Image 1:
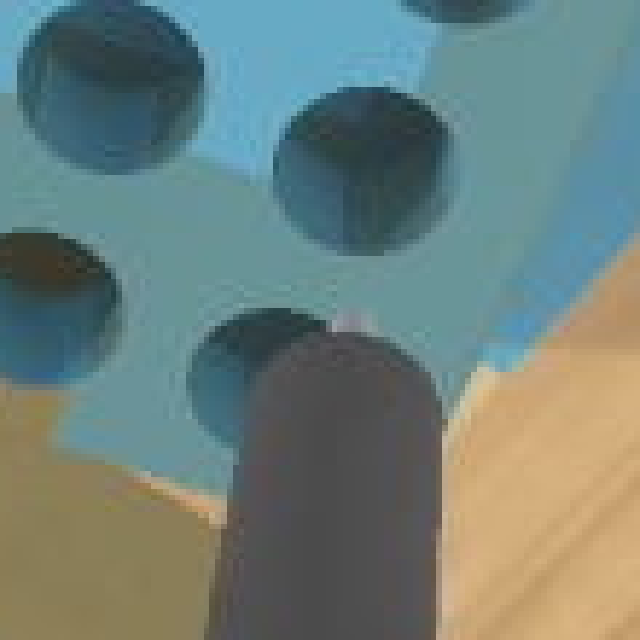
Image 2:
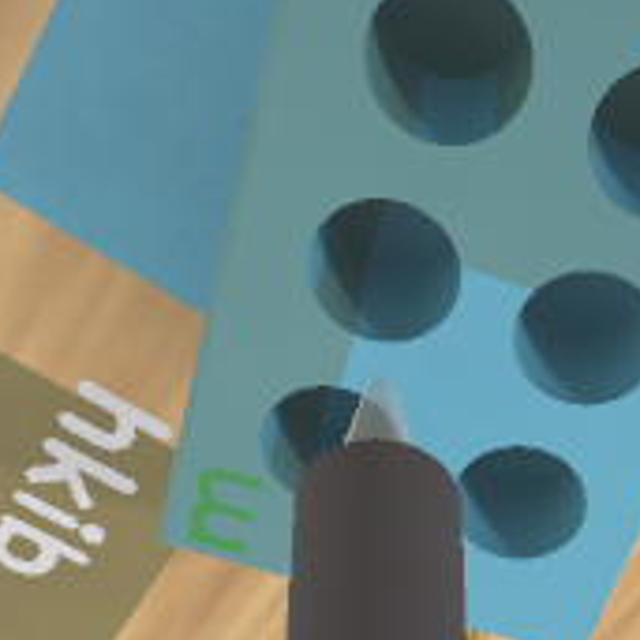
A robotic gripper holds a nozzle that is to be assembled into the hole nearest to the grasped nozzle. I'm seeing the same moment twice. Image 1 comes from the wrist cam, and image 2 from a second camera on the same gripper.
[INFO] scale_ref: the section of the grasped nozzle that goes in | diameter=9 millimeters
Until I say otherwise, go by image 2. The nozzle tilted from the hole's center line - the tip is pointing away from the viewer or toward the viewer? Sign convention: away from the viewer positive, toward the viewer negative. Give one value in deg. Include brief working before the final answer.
If it were straight, the nozzle would be seen about 31° from end-on
It's seen about 36° from end-on
Its tail end leans 36 - 31 = 5° away from the viewer, so its tip points toward the viewer
Answer: -5

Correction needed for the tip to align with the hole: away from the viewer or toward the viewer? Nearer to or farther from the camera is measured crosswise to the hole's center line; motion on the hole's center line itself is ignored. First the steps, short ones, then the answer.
Image 2: tip at (379,381), hole at (384,273)
Image 1: tip at (355,314), hole at (365,173)
Let g be the gap along the axis, d the offset away from image 2's camera, and s the offset to the right in image 2
s ≈ 1.1 mm
In image 2 it looks 9.4 mm out along the axis: 0.46 g + 0.89 d - 0.01 s = 9.4
In image 1 it looks 10.5 mm out along the axis: 0.45 g - 0.86 d - 0.24 s = 10.5
Solving: g = 22.2 mm, d = -0.9 mm
Answer: Away

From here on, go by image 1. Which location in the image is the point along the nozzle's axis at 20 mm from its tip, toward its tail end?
(341,439)

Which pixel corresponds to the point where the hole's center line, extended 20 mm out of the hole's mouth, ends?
(371,293)

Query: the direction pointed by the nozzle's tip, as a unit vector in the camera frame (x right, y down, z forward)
[0.07, -0.52, 0.85]

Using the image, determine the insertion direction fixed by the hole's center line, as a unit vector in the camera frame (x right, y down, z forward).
[0.00, -0.59, 0.80]

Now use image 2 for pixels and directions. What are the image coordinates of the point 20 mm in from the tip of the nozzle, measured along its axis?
(378,526)

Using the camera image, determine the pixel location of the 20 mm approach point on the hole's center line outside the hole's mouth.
(368,377)

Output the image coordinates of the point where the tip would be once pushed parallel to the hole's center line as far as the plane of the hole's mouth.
(396,266)

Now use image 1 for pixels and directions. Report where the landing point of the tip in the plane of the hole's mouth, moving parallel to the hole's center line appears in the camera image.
(350,180)

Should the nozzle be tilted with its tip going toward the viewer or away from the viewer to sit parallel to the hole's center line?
Toward

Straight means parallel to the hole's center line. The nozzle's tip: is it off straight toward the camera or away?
Away, by 5°.

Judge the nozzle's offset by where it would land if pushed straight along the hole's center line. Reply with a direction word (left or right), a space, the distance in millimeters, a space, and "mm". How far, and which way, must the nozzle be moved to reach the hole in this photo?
right 1.3 mm

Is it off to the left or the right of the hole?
left
